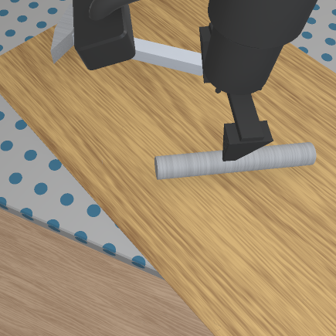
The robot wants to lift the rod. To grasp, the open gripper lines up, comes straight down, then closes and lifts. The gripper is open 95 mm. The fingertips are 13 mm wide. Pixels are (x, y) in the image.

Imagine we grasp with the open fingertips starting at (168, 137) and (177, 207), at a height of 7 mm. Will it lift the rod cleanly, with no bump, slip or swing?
Yes.
